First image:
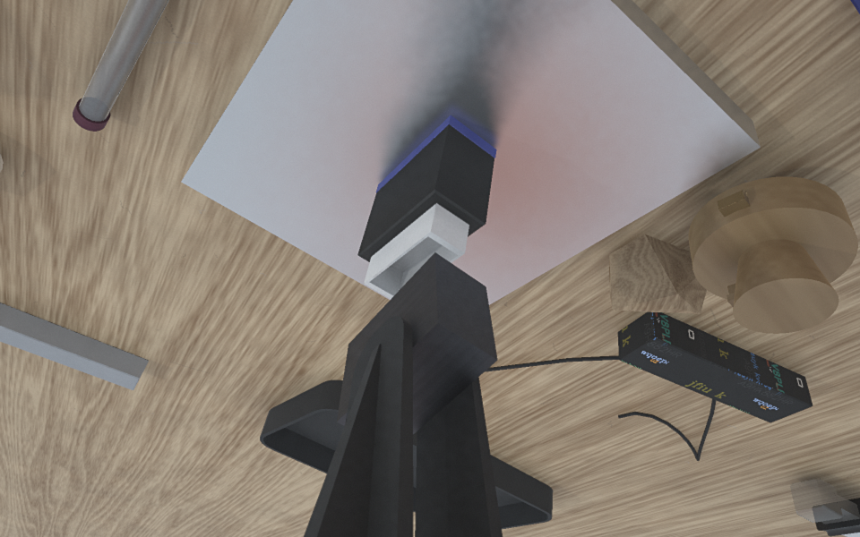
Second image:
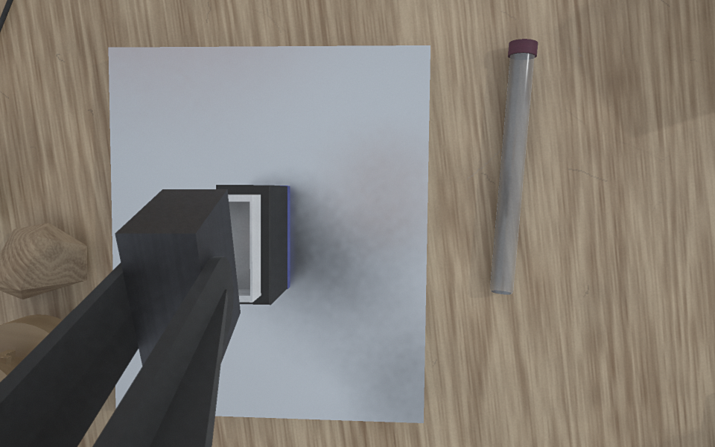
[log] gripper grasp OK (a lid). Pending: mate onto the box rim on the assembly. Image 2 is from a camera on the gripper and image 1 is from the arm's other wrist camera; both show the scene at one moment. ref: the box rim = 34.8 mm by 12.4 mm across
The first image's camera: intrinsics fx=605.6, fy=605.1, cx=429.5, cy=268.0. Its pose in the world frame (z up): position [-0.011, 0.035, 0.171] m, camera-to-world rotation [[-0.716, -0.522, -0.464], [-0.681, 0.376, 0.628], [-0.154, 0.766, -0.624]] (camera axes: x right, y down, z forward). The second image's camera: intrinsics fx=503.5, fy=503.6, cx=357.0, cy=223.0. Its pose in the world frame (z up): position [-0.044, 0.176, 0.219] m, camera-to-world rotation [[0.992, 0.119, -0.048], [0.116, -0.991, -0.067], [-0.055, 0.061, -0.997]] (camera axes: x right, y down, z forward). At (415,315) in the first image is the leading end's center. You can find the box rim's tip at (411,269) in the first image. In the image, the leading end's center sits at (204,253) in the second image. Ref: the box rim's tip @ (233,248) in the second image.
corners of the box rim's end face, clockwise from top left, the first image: (363,283), (430,231), (464,253), (395,301)
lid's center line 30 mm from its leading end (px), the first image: (414,391)
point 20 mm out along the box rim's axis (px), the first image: (399,324)
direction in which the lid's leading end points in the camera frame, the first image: [-0.01, -0.55, 0.83]
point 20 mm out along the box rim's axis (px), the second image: (212,256)
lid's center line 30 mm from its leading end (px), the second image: (169,309)
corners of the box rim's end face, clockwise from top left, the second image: (214,194), (252,195), (252,302), (215,301)
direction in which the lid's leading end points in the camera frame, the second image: [0.00, -0.39, 0.92]
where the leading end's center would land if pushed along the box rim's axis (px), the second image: (220,248)
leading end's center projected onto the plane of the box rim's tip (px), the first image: (423,276)
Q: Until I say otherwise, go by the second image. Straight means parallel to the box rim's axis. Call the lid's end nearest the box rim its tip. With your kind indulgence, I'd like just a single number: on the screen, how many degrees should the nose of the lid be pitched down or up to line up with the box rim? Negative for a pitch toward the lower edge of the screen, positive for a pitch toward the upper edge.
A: -19°
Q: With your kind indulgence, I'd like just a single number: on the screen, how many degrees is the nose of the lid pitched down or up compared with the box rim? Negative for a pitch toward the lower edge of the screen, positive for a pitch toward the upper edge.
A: +19°
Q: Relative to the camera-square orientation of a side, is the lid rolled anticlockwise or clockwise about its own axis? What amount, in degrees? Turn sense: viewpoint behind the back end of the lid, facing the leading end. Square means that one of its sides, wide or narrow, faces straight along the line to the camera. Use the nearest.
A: anticlockwise, 34 degrees
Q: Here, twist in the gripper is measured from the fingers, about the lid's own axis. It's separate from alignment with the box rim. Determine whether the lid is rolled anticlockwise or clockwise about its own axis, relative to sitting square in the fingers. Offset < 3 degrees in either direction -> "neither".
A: neither
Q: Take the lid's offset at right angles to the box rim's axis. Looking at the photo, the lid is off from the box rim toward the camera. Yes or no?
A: No
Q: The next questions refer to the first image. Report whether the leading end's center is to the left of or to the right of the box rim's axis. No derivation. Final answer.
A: right
